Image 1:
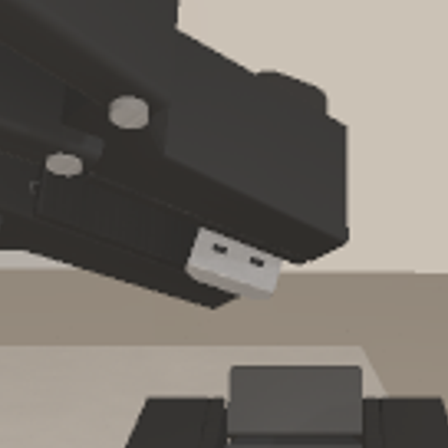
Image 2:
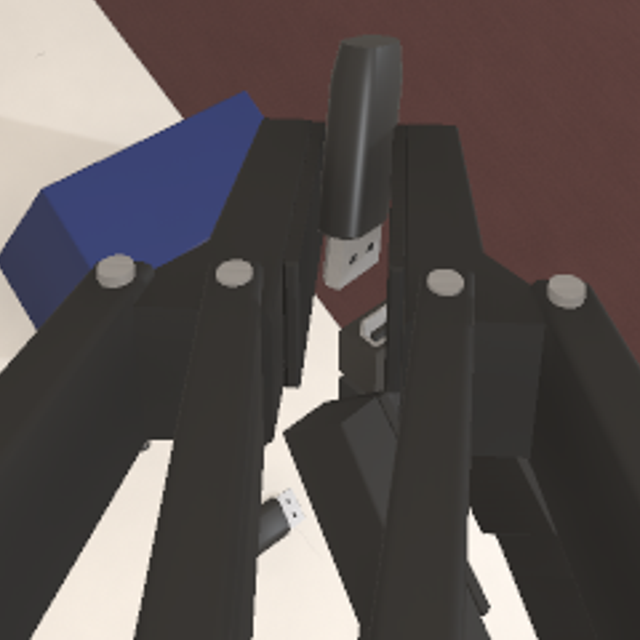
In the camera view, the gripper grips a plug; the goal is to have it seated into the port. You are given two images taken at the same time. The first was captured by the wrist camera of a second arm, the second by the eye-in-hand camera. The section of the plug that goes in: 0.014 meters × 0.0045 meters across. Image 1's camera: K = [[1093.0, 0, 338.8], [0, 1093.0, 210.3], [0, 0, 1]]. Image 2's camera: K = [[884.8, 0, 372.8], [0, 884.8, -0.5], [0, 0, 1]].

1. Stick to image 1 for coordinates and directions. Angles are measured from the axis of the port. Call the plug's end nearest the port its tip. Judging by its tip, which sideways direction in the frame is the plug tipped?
Left
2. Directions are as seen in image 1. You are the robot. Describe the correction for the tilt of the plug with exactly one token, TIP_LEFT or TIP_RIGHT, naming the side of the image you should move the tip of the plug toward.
TIP_RIGHT
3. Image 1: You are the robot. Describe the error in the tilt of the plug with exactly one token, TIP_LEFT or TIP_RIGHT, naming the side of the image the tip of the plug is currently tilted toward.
TIP_LEFT
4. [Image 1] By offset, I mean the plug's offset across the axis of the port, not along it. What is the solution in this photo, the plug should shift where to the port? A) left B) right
B
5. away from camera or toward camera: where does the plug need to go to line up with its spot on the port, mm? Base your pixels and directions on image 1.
toward camera, 1.8 mm
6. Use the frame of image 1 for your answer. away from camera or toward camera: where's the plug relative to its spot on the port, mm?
away from camera, 1.8 mm
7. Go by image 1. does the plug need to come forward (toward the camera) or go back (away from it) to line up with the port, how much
forward, 1.8 mm
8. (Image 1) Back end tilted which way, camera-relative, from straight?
Away from the camera.
